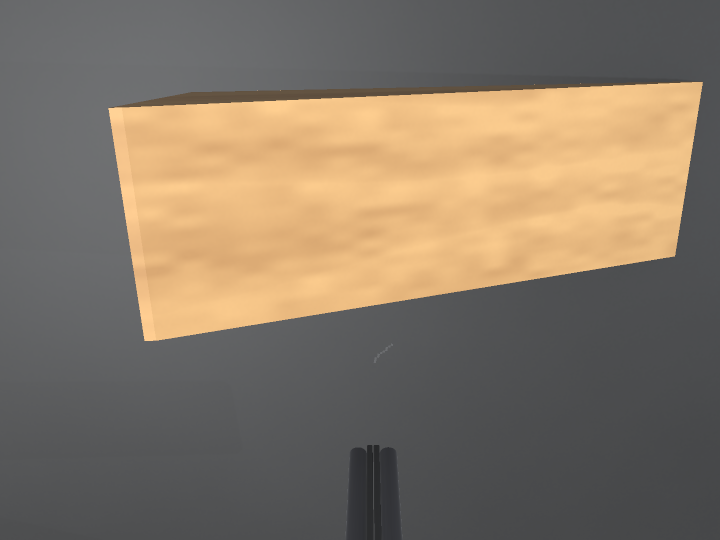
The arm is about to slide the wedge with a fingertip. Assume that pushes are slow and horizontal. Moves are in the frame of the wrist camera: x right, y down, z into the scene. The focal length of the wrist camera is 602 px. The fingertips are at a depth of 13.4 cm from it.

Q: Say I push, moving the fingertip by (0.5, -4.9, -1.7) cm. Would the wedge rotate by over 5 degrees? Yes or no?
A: Yes

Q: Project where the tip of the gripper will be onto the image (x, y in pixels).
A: (401, 262)
